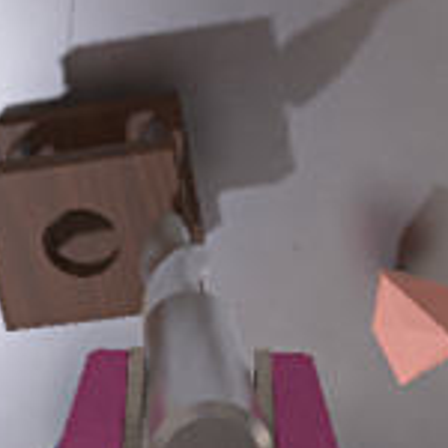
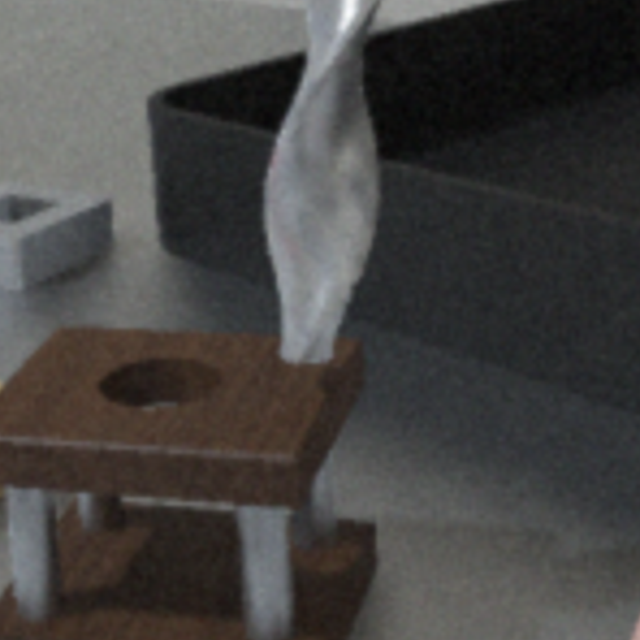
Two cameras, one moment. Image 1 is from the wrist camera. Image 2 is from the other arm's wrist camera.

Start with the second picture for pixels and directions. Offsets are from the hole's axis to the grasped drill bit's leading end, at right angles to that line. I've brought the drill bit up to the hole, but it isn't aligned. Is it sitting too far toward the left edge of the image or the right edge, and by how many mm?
The right edge, 15.4 mm
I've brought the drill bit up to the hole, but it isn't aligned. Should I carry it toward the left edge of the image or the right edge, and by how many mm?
The left edge, 15.4 mm
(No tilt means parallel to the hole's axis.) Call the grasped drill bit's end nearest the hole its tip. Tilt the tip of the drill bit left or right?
Right
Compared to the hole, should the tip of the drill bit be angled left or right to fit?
Right.
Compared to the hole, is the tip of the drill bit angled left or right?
Left.
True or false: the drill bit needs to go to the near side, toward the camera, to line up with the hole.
False
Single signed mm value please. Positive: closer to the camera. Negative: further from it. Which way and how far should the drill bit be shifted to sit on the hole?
-5.1
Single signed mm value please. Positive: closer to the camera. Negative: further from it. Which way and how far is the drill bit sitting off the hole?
5.1
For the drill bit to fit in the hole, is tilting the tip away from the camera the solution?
Yes
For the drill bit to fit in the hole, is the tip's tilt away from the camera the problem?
No
